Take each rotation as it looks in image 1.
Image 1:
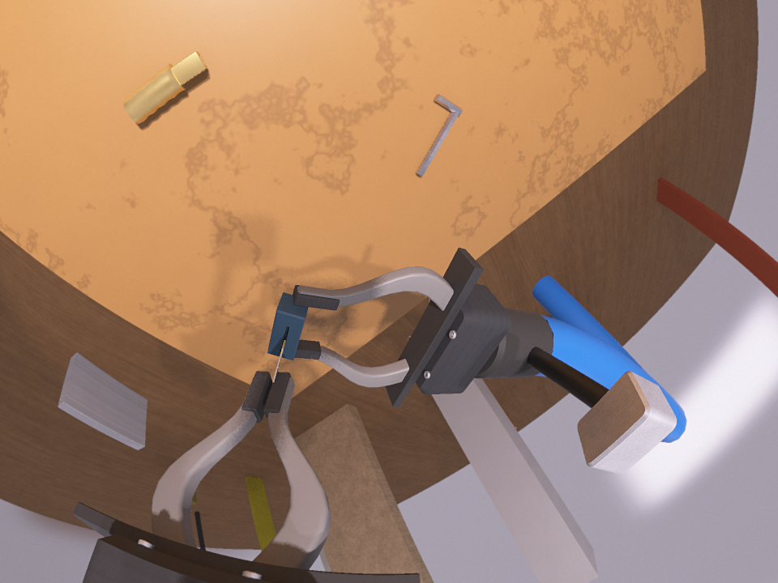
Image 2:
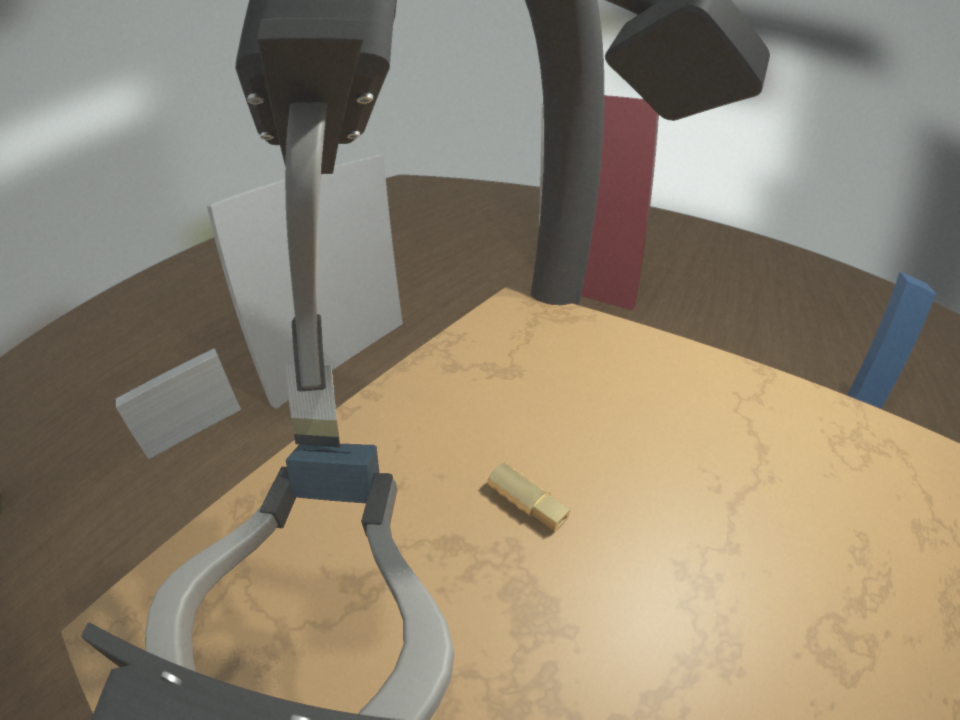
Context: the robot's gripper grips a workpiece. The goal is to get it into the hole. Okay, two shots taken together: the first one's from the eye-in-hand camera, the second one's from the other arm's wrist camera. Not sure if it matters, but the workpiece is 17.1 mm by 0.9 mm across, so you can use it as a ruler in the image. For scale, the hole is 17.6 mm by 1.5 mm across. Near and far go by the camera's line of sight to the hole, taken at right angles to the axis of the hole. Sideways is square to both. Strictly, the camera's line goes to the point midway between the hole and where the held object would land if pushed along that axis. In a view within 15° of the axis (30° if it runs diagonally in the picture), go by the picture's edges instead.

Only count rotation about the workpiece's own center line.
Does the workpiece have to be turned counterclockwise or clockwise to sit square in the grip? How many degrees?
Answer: Counterclockwise, 23°
